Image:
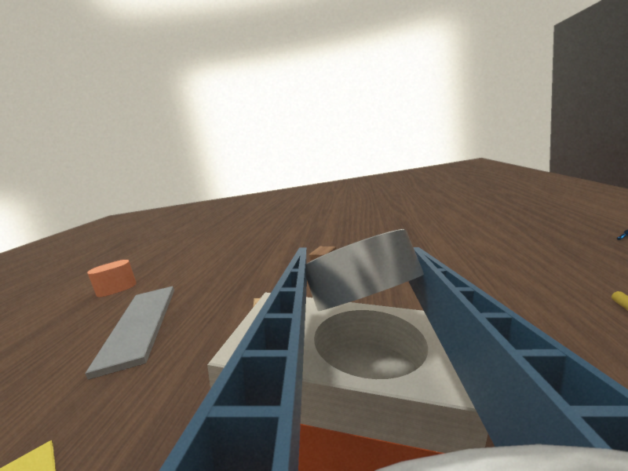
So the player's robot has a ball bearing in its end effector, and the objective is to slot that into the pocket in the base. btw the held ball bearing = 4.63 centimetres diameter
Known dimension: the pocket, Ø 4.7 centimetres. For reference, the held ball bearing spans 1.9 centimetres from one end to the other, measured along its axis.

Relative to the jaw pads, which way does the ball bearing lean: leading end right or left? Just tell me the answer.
Right

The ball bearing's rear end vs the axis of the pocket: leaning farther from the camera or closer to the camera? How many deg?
25° farther

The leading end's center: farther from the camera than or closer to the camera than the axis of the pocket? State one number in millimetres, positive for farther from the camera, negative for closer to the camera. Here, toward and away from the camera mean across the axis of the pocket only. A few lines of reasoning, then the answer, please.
Leading end at [369, 292], pocket at [369, 339]
Gap along the axis ≈ 19.2 mm
Pushed straight in, it lands at [367, 331]
Its miss has a component of 7.1 px farther from the camera
Scale that way ≈ 1.37 px/mm
Offset = 7.1 / 1.37 = 5.2 mm
So: 5.2

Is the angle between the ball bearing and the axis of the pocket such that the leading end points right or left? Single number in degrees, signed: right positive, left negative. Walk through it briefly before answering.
Leading end at [369, 292]
10 mm back along its center line: [361, 269]
If it were straight, that would be at [371, 270]
The difference has a component of 9.9 px left
At about 2.44 px/mm, that's 9.9 / 2.44 = 4.1 mm
Its rear end leans asin(4.1 / 10) = 24° that way, so its leading end points right
So: 24
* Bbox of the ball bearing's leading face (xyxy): [317, 273, 423, 311]
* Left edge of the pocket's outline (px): [315, 333]
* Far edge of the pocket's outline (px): [371, 310]
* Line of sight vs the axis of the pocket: 55°
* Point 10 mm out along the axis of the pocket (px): [370, 318]
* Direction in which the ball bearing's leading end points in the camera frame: [0.33, 0.93, -0.16]
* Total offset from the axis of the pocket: 5.3 mm
